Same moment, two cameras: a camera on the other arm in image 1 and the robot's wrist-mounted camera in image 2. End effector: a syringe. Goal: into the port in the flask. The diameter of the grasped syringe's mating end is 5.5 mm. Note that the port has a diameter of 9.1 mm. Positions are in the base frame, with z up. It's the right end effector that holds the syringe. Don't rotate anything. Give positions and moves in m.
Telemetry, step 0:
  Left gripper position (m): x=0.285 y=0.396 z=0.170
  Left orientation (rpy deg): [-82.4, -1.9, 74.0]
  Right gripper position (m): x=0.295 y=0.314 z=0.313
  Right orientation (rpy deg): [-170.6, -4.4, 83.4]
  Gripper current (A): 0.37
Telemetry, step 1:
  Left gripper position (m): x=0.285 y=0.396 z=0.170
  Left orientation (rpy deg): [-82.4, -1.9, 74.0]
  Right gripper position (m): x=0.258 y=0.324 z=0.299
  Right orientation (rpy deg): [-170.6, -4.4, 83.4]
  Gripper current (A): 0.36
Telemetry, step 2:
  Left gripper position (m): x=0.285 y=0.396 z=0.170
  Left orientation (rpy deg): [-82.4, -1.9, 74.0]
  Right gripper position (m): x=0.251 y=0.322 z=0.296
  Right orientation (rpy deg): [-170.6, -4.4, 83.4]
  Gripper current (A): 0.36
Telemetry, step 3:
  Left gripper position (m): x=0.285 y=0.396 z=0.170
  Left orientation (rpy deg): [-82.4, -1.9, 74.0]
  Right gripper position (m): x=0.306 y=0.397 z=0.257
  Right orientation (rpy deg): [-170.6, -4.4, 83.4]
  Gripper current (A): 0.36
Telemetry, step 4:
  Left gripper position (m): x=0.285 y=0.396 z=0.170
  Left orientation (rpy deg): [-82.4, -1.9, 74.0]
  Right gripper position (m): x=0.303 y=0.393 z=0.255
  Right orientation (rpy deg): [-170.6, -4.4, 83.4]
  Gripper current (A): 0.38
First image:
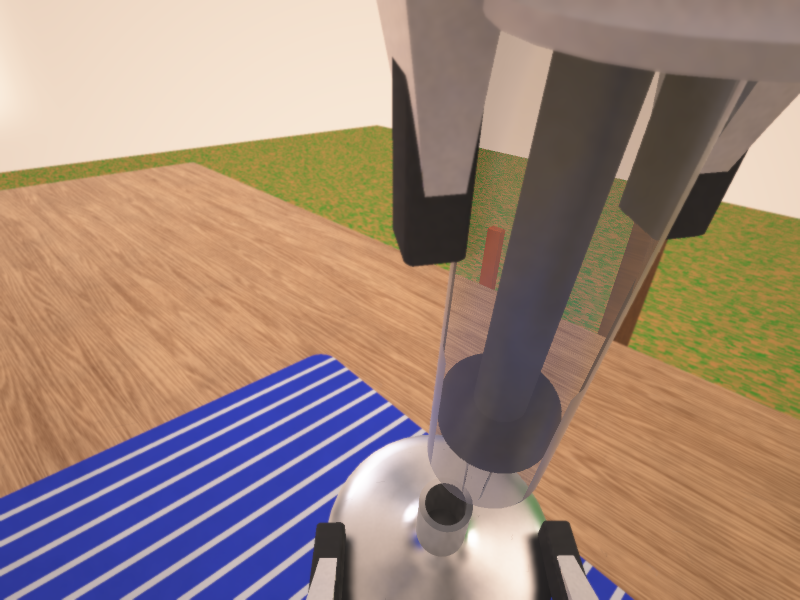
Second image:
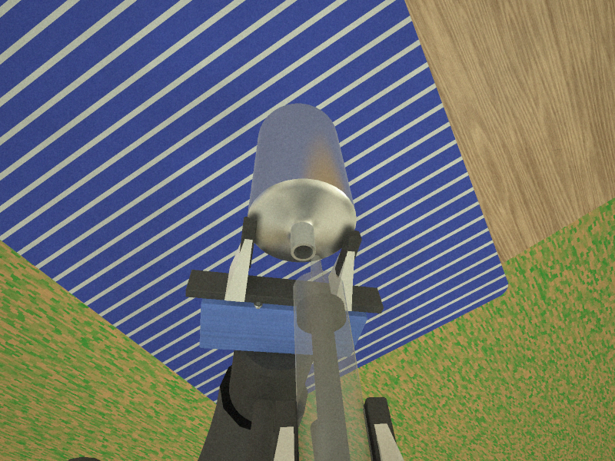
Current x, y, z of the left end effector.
x=0.285 y=0.396 z=0.170
